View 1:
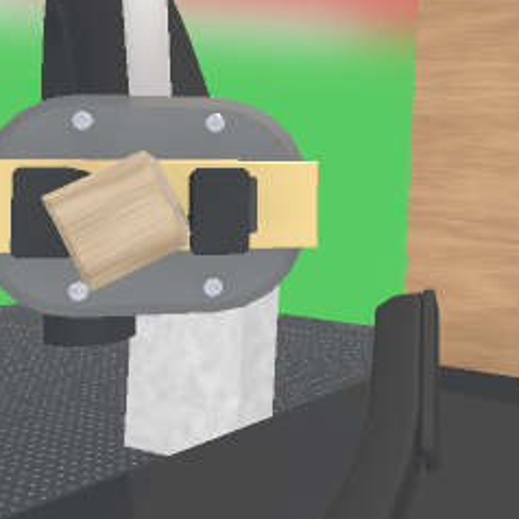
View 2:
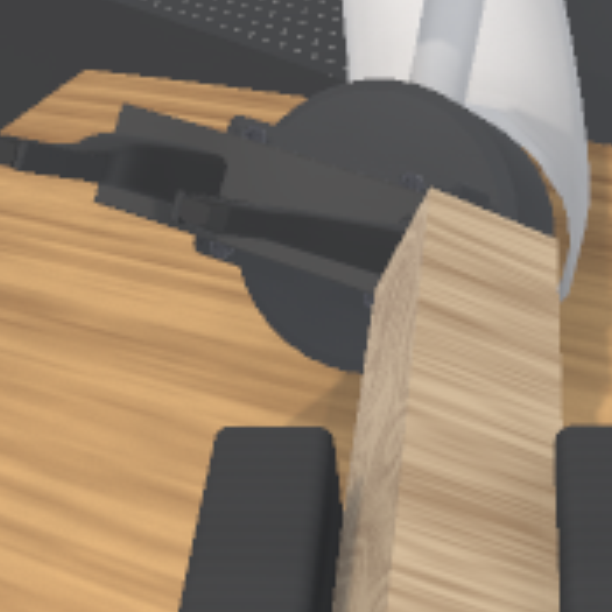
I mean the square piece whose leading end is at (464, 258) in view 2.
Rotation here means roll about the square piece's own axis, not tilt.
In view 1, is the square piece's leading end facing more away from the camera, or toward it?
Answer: Toward
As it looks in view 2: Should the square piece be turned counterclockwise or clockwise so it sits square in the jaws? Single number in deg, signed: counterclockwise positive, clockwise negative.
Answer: 26.3
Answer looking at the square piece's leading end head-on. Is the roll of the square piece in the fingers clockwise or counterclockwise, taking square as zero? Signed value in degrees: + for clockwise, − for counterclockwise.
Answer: -26.3
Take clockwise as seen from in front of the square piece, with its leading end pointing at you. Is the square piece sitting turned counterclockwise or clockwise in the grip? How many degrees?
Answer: Counterclockwise, 26.3°
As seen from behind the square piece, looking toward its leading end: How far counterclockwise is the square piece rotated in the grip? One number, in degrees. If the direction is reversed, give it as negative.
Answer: -26.3
